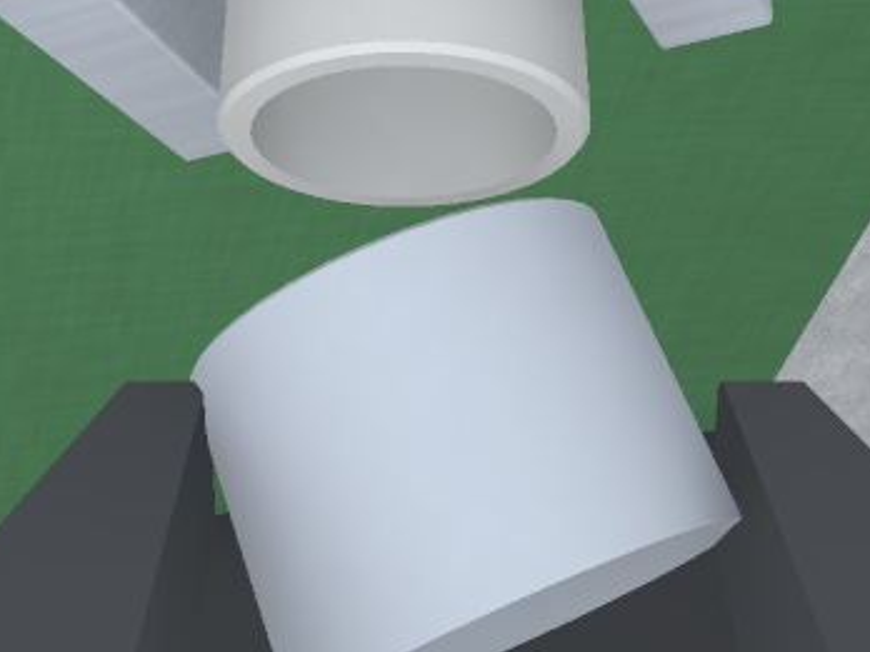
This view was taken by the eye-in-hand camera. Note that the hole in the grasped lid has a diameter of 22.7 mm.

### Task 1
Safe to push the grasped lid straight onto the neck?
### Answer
Not yet. Swing the grasped lid's tail end 22 deg left, pivoting on its leading end. Shift the grasped lid 8.7 mm closer to the camera. Then slide it straight on.
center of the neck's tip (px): [403, 137]
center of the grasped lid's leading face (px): [398, 303]
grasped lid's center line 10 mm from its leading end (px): [461, 463]
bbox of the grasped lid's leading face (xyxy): [188, 194, 596, 401]
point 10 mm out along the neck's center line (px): [403, 303]
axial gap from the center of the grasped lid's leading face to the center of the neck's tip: 7.0 mm
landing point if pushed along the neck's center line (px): [399, 195]
